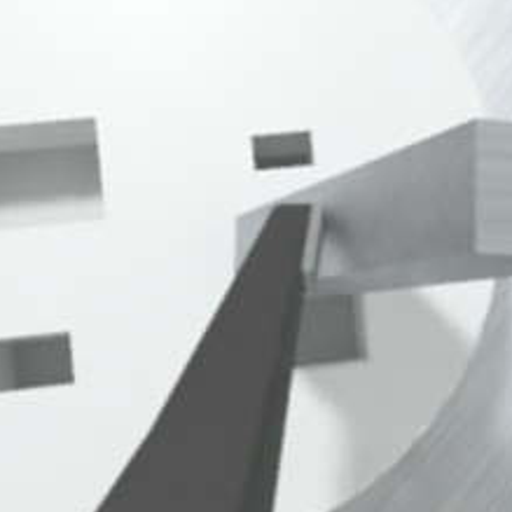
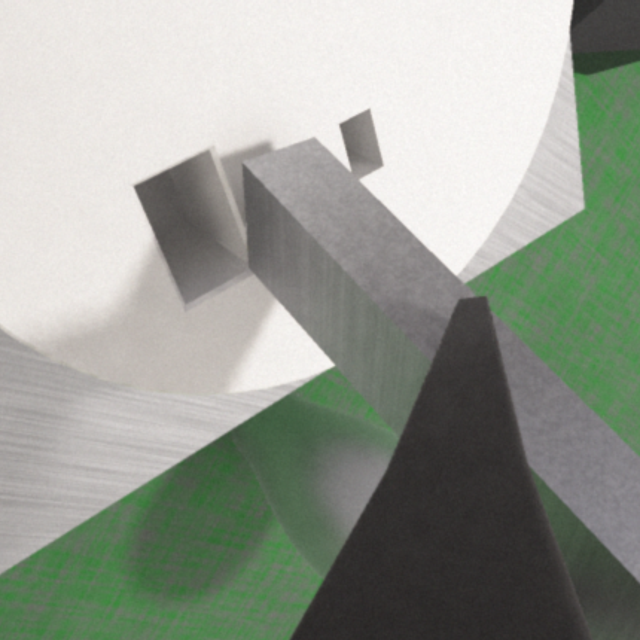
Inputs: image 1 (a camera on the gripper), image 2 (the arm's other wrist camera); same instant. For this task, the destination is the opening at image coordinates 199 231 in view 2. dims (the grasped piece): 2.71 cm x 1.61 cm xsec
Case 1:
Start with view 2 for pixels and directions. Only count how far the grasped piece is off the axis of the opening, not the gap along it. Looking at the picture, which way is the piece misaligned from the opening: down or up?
Up
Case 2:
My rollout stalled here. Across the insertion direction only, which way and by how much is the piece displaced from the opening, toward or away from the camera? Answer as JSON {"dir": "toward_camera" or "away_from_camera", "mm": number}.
{"dir": "away_from_camera", "mm": 9}
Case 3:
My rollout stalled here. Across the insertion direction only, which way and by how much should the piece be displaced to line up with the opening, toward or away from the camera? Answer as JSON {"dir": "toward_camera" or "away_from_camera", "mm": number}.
{"dir": "toward_camera", "mm": 9}
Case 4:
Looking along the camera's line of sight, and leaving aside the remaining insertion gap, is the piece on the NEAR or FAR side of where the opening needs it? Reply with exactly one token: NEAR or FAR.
FAR
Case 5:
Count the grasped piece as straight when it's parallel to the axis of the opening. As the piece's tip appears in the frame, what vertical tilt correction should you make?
Tip tilted down
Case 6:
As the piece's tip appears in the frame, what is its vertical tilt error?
Tip tilted up
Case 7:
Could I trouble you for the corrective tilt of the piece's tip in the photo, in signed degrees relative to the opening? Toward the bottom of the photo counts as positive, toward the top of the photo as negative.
+12°
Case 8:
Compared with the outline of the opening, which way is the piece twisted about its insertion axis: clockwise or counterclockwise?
It's twisted clockwise.
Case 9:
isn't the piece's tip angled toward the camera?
yes
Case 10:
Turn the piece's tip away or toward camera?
away
